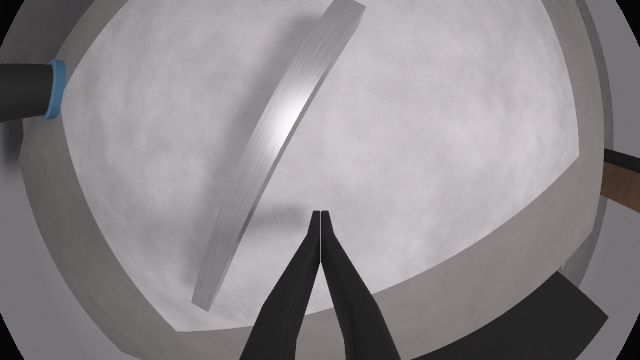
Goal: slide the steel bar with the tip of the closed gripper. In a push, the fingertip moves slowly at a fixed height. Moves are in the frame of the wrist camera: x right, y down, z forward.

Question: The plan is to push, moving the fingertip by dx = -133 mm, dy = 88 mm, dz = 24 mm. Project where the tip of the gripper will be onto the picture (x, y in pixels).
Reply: (188, 297)

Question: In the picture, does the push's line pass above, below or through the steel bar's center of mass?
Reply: Below it

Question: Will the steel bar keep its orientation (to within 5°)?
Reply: No.

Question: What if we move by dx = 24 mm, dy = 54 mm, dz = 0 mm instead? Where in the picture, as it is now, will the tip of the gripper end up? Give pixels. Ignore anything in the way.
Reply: (352, 293)
